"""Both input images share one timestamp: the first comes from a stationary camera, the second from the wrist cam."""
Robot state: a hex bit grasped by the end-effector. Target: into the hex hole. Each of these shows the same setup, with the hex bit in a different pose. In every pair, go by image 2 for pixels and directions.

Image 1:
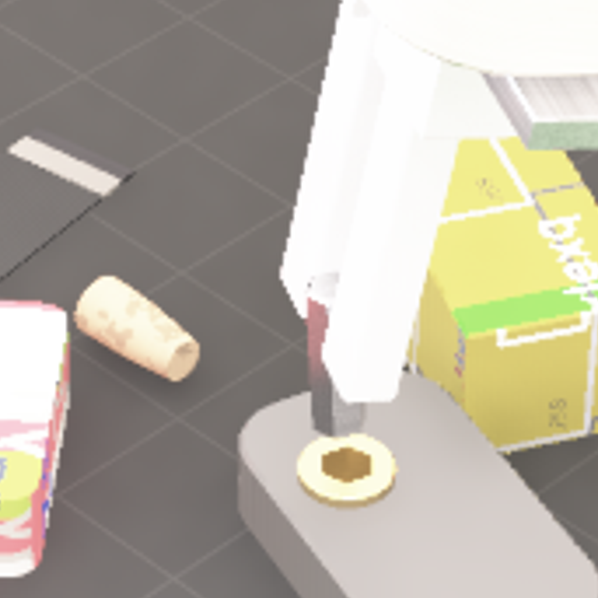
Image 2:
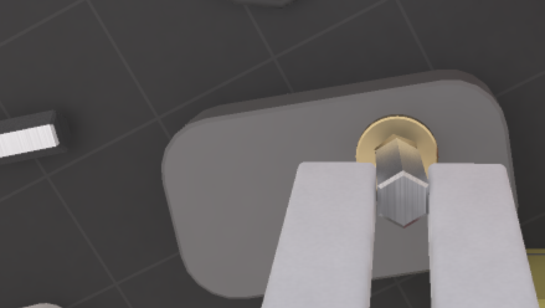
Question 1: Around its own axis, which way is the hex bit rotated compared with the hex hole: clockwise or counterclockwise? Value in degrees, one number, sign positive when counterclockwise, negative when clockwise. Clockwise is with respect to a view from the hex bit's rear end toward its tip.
-9

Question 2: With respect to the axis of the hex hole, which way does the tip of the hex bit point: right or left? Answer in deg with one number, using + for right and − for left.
-3

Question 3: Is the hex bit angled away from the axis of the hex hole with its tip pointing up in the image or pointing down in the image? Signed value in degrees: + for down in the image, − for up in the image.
3
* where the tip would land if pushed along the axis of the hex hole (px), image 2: (397, 149)
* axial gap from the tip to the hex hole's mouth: 9.7 mm

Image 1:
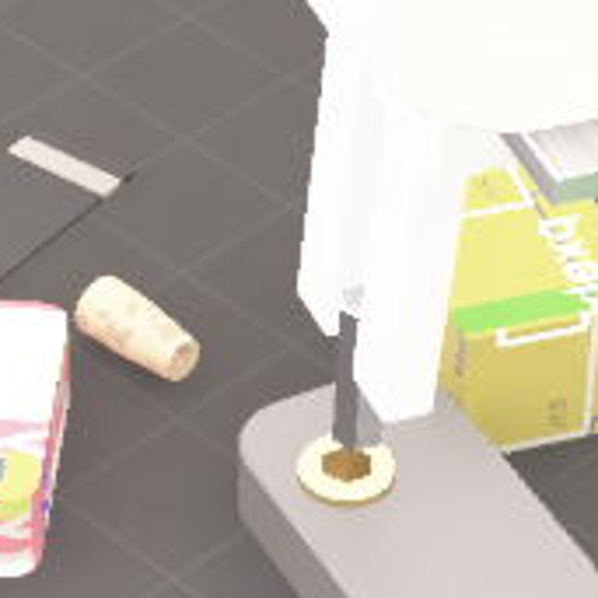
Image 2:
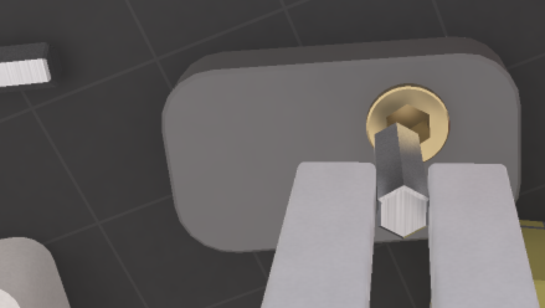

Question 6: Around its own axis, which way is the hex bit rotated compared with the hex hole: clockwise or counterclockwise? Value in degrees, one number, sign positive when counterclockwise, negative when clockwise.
-4

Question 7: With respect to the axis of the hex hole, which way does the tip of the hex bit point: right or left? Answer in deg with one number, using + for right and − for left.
0

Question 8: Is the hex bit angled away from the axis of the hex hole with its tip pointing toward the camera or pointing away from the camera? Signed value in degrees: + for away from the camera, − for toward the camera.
-1
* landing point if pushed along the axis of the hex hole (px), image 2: (394, 129)
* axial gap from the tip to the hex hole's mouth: 8.8 mm

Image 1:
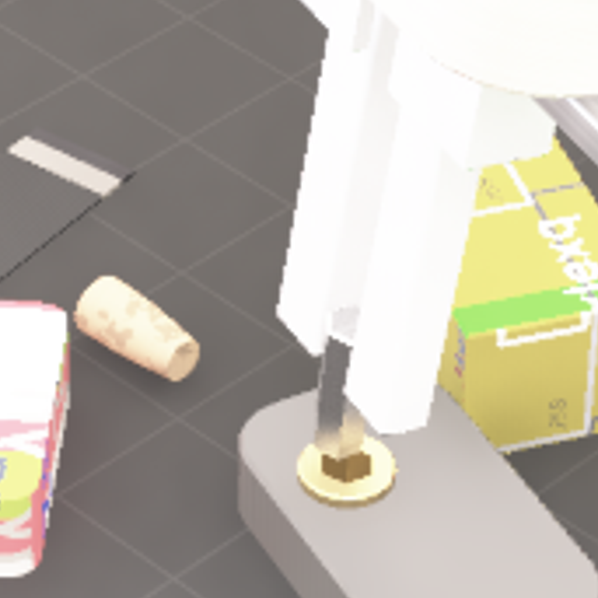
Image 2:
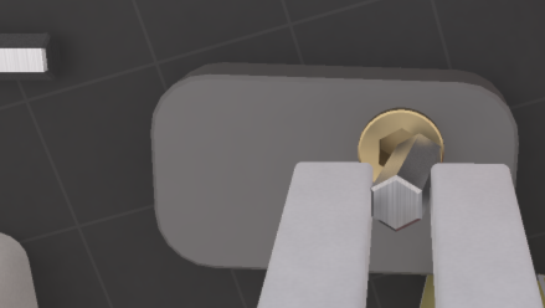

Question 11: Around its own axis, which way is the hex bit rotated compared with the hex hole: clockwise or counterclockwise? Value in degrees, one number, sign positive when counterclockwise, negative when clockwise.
2

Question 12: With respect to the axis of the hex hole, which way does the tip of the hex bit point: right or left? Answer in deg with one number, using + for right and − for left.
8

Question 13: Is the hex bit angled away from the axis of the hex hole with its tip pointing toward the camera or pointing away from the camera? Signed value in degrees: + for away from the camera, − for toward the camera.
1
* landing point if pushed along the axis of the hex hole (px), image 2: (419, 153)
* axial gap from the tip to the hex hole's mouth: 2.6 mm
